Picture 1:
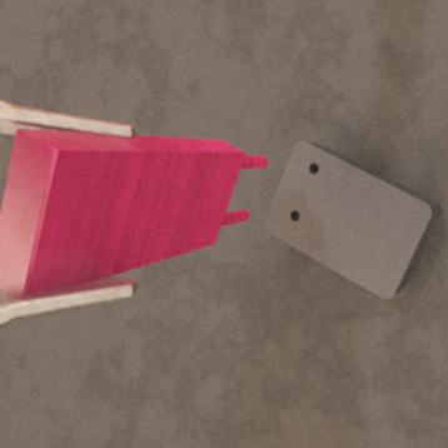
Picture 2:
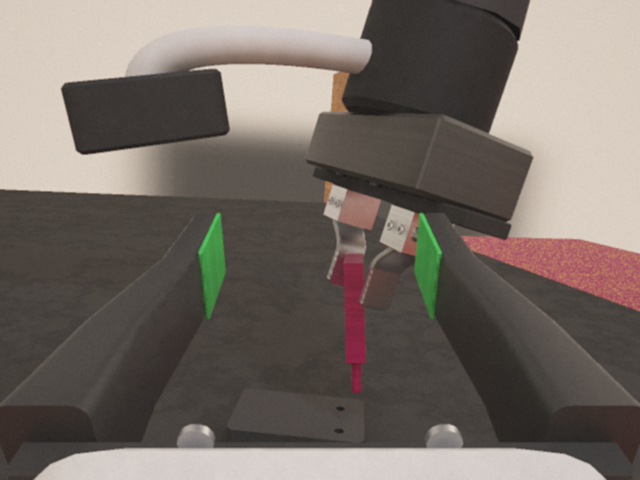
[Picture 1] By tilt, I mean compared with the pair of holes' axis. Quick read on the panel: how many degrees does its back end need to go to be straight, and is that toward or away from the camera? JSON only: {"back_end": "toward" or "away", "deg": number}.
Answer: {"back_end": "away", "deg": 4}

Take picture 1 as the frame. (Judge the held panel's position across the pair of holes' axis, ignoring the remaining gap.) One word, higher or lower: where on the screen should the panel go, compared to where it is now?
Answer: lower

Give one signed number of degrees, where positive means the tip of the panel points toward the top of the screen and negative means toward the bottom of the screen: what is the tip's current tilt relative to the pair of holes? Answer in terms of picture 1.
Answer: 6

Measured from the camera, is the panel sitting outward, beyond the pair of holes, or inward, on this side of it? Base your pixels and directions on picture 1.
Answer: Outward

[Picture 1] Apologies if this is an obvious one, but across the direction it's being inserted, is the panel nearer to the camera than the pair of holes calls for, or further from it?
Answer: further

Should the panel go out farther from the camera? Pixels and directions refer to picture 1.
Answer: No

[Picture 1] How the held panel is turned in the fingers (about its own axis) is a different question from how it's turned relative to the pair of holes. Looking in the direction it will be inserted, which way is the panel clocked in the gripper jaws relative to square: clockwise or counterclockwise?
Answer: Clockwise

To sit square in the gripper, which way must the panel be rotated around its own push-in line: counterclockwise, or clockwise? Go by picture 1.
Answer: It must be rotated counterclockwise, by 27 degrees.
